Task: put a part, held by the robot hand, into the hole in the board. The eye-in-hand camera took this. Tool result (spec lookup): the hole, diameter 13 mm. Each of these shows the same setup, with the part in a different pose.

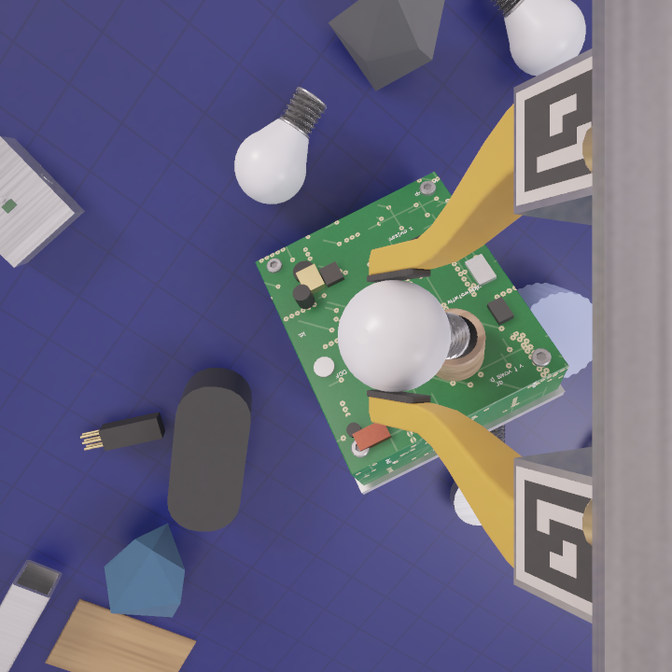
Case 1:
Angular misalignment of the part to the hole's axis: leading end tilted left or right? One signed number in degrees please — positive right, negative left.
26
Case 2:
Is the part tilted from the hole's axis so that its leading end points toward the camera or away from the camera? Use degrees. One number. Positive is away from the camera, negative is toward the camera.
21
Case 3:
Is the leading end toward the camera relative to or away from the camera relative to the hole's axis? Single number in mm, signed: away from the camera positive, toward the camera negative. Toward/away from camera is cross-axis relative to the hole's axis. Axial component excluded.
-5

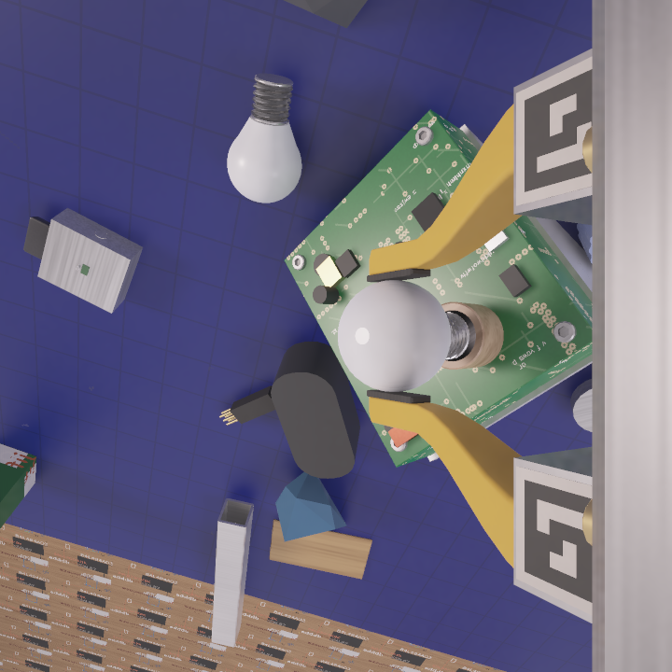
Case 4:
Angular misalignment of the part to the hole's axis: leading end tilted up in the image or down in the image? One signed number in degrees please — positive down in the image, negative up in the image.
0
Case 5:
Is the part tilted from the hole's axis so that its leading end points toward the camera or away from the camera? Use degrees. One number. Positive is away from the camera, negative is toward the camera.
0
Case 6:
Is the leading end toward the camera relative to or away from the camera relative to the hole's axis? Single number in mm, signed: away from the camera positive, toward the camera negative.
0

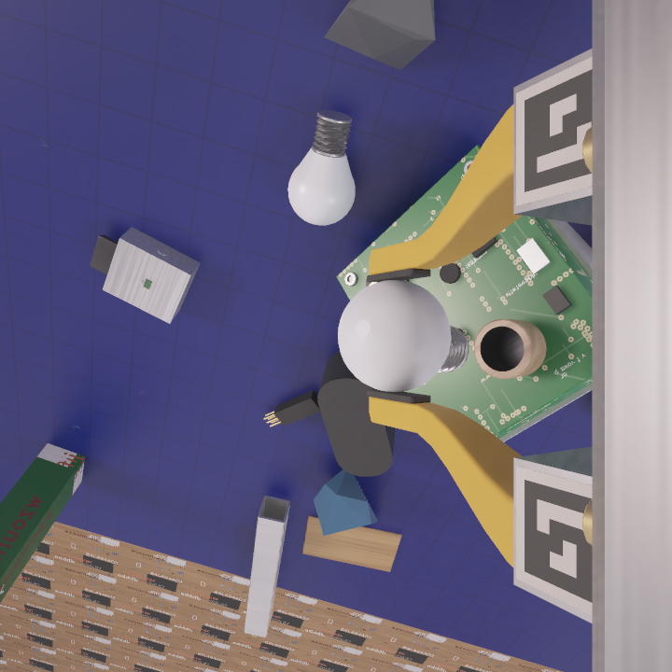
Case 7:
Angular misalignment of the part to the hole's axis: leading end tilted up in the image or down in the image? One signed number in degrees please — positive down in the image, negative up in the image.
7
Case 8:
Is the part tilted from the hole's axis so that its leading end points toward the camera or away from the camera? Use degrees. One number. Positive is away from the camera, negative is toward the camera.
1
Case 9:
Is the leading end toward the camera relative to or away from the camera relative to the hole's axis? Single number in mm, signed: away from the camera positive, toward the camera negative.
3

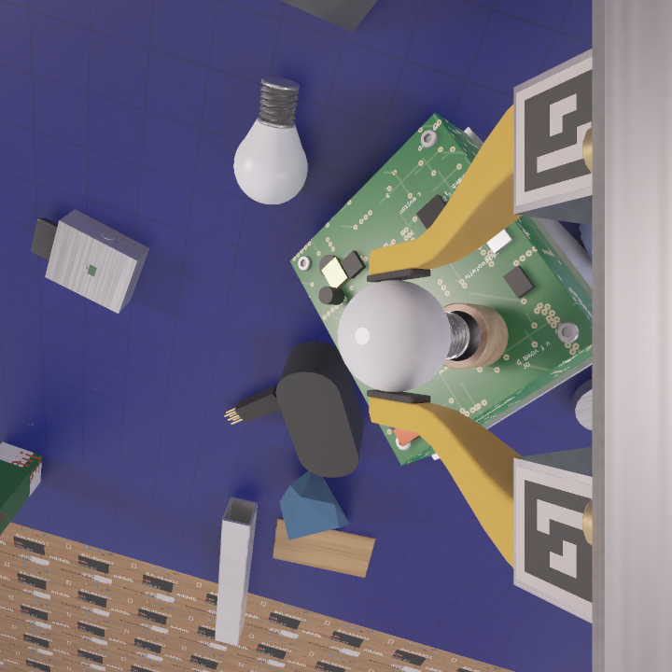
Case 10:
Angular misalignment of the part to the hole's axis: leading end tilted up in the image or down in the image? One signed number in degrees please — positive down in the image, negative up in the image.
0
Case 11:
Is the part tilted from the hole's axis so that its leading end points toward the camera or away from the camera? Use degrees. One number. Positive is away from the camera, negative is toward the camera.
0
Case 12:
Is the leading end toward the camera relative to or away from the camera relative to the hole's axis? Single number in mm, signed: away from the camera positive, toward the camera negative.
0
